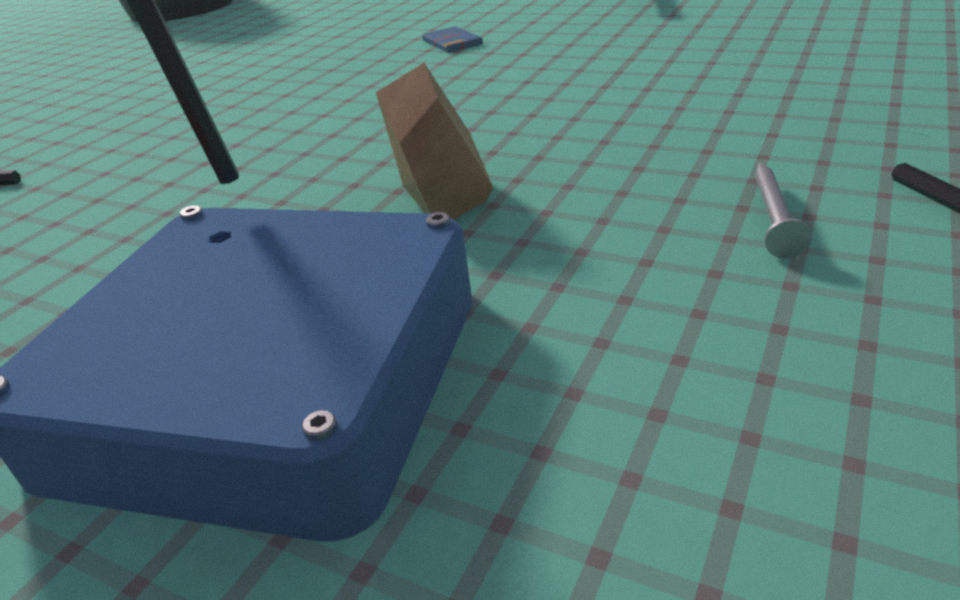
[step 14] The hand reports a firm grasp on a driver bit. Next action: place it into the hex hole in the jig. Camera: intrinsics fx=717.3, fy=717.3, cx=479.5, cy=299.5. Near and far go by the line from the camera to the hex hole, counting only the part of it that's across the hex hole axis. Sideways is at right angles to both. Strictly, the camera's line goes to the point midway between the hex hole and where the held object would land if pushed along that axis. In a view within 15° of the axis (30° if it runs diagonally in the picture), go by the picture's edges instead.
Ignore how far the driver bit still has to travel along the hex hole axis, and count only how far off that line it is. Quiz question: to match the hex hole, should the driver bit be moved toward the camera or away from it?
Toward it

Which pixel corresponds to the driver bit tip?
(230, 180)

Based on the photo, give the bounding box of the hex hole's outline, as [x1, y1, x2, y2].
[209, 231, 230, 242]

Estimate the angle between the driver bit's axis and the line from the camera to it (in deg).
71

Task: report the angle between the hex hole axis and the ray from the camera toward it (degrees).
64

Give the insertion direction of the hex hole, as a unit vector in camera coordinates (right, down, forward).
[0.11, 0.81, 0.57]

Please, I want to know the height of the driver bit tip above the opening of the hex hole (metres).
0.0073

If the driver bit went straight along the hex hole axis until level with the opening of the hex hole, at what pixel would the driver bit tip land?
(240, 209)

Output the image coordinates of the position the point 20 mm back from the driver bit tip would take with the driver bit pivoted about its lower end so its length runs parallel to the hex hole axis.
(200, 90)
